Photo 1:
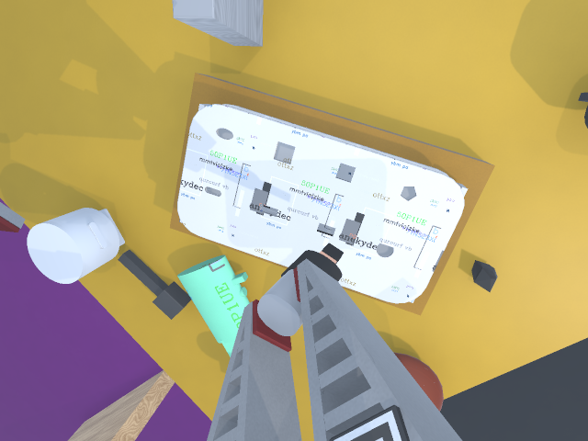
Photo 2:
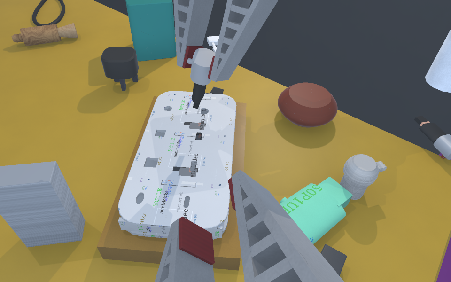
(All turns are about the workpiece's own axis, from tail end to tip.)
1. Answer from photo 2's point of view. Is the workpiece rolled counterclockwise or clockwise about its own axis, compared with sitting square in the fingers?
counterclockwise
